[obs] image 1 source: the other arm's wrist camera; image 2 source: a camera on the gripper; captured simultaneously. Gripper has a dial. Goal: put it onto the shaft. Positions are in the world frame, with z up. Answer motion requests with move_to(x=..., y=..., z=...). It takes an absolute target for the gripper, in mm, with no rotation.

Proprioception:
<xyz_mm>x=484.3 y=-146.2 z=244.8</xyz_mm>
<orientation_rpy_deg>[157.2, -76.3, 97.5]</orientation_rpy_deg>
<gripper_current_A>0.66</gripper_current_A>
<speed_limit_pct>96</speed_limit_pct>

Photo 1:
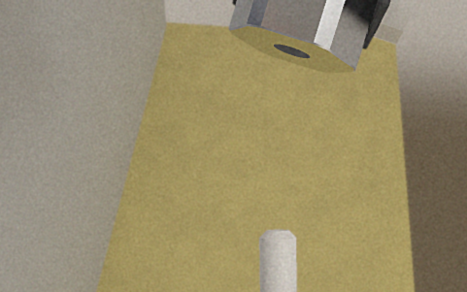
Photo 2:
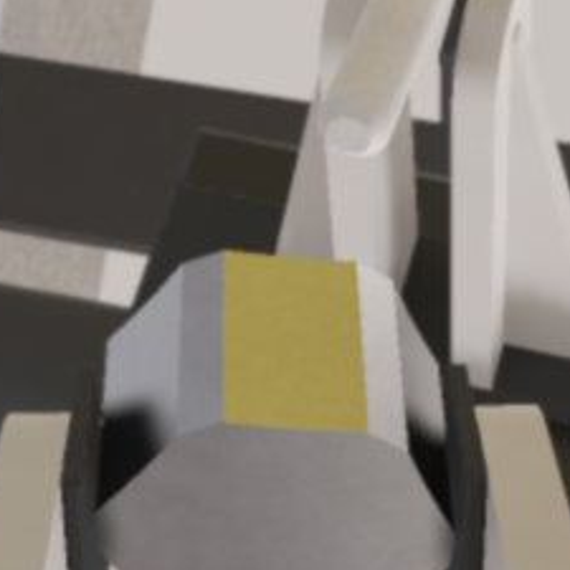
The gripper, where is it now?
x=484.3 y=-146.2 z=244.8

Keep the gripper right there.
move_to(x=484.3, y=-146.2, z=244.8)

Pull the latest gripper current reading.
0.66 A
